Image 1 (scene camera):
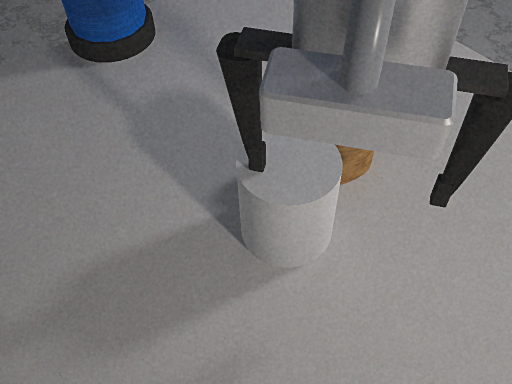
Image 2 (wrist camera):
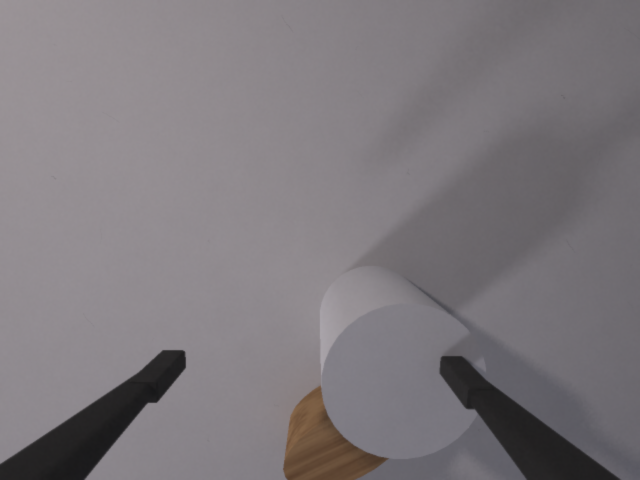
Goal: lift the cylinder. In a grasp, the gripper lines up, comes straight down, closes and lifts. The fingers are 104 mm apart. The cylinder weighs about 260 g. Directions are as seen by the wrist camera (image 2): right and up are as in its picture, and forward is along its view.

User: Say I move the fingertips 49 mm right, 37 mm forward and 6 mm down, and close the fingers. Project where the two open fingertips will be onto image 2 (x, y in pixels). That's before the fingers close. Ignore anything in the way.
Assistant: [309, 341] and [501, 345]

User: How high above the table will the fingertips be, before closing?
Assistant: 41 mm

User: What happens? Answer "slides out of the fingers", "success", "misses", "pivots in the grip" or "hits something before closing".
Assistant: success

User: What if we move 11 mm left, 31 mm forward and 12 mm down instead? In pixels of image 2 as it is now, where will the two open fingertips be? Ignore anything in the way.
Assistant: [192, 358] and [393, 362]

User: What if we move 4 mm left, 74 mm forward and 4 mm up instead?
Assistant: [231, 306] and [386, 310]

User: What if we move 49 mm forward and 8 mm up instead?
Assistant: [225, 310] and [404, 314]
